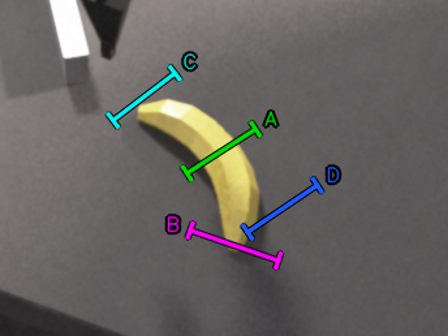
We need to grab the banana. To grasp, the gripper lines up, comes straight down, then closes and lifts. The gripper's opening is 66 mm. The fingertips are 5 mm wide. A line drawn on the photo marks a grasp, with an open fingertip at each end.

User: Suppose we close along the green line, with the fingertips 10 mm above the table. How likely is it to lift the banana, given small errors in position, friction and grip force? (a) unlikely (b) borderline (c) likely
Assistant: c
